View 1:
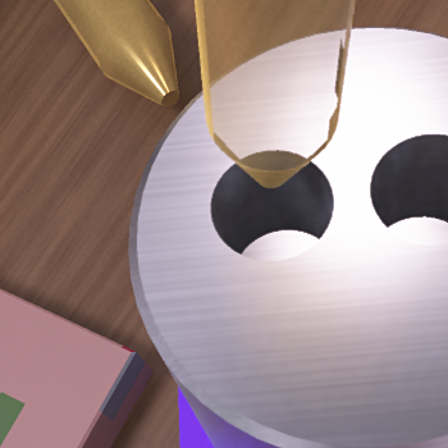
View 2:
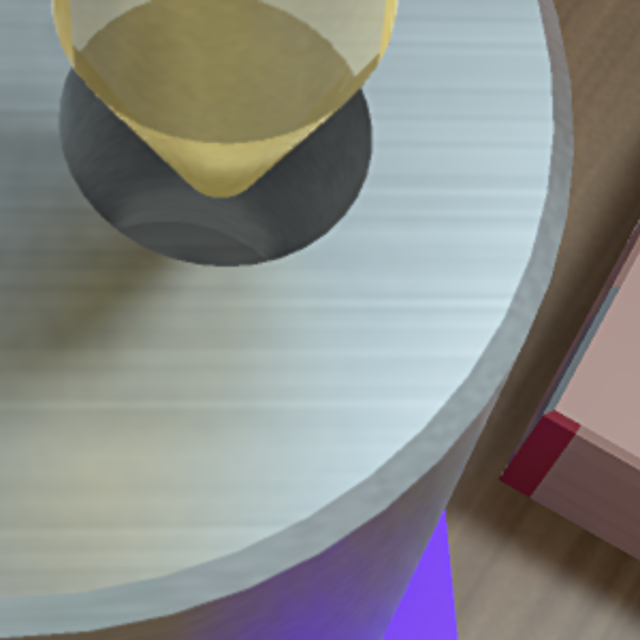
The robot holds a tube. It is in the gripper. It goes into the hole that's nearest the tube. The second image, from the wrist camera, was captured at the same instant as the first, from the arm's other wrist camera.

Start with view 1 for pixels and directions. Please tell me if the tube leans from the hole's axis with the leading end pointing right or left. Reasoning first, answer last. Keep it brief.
Leading end at [271, 175]
30 mm back along its center line: [273, 46]
If it were straight, that would be at [248, 47]
The difference has a component of 24.7 px right
At about 8.18 px/mm, that's 24.7 / 8.18 = 3.0 mm
Its rear end leans asin(3.0 / 30) = 6° that way, so its leading end points left
Answer: Left
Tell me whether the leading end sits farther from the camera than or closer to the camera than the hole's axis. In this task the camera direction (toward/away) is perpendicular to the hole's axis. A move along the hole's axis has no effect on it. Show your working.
View 1: leading end at [271, 175], hole at [272, 204]
View 2: leading end at [220, 163], hole at [216, 126]
Let g be the gap along the axis, d the offset away from view 1's camera, and s the offset to the right in view 1
s ≈ 0.6 mm
In view 1 it looks 4.3 mm out along the axis: 0.49 g + 0.87 d = 4.3
In view 2 it looks -2.0 mm out along the axis: 0.55 g - 0.79 d - 0.27 s = -2.0
Solving: g = 2.1 mm, d = 3.8 mm
Answer: Farther
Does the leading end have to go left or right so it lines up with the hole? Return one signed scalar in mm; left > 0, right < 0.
0.6
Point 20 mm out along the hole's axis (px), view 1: [258, 130]
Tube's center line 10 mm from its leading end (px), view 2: [222, 64]
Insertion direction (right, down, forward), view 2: [-0.11, 0.32, 0.94]
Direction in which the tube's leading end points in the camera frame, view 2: [-0.01, 0.32, 0.95]
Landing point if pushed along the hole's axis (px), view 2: [216, 182]
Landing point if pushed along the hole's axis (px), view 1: [272, 182]
